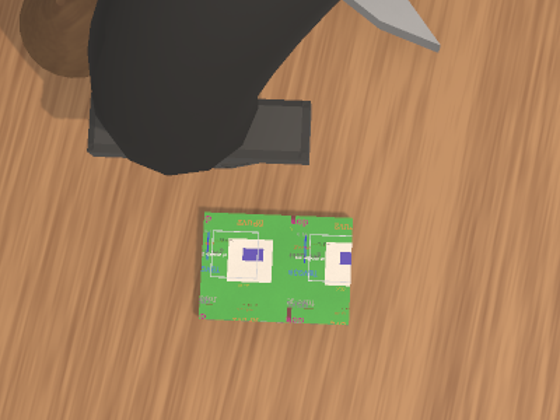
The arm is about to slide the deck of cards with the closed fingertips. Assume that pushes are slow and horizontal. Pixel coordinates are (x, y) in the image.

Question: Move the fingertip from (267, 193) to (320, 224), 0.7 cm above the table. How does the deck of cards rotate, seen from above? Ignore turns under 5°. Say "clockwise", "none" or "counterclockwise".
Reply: clockwise
